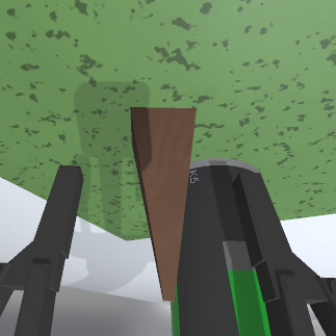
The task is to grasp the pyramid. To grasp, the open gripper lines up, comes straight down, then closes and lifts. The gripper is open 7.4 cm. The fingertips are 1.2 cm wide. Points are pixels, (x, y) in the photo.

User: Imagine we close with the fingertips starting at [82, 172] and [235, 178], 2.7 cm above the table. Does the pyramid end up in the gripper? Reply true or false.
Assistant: true
